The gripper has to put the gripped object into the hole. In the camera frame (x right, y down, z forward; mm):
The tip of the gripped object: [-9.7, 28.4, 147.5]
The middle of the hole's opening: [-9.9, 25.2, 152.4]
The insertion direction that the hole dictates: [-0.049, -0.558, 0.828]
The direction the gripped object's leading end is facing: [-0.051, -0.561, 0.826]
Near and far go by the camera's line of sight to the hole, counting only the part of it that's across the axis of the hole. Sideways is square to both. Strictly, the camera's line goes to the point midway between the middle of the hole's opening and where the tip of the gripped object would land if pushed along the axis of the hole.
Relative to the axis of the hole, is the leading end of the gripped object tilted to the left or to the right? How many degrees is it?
0 degrees
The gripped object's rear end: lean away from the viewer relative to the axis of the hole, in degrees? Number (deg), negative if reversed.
0
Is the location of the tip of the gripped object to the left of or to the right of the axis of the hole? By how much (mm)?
0 mm
